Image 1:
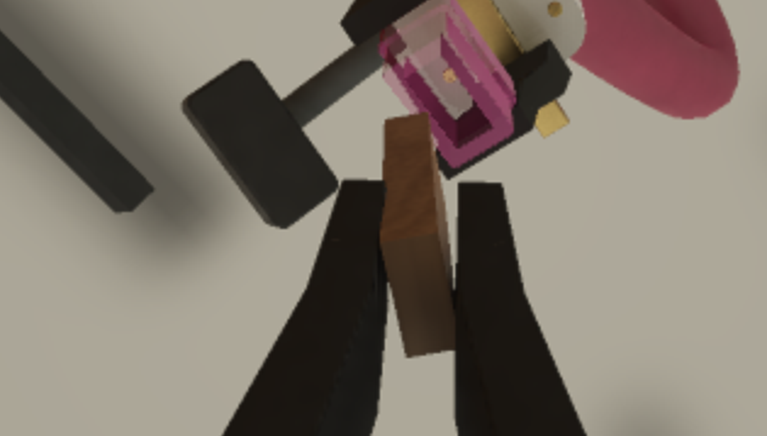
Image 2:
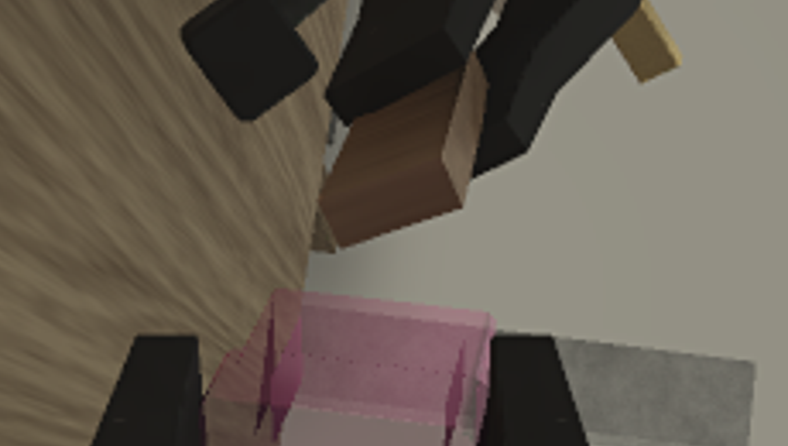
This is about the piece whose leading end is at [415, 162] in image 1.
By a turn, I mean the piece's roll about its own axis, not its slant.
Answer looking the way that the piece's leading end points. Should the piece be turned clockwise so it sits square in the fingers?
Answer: Yes

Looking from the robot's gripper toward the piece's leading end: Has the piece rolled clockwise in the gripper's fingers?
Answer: No

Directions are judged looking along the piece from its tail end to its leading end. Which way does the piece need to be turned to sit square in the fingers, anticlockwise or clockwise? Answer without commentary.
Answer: Clockwise
